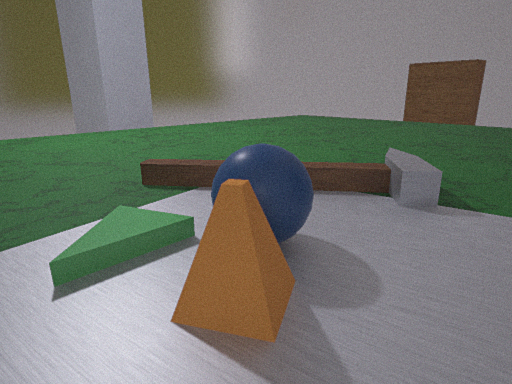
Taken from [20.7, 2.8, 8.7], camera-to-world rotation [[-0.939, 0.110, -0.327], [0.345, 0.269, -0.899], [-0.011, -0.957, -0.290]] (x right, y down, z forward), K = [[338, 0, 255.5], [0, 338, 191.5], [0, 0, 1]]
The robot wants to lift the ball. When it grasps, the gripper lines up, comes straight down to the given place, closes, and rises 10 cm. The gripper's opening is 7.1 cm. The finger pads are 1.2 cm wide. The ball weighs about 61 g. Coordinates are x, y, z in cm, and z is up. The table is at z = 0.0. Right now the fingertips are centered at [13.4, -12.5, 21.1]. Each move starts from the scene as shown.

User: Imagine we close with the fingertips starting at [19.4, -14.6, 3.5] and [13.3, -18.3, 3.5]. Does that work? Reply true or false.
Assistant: false

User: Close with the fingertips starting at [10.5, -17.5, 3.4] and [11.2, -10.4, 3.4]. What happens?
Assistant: A finger catches its edge, and pushes it aside.

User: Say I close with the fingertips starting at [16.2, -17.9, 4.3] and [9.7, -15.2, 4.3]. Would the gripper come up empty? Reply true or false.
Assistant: true

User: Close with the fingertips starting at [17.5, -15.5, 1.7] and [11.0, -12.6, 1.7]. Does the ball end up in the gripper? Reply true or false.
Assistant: true

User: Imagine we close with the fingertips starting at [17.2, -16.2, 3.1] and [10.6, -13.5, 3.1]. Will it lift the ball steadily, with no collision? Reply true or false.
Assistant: true
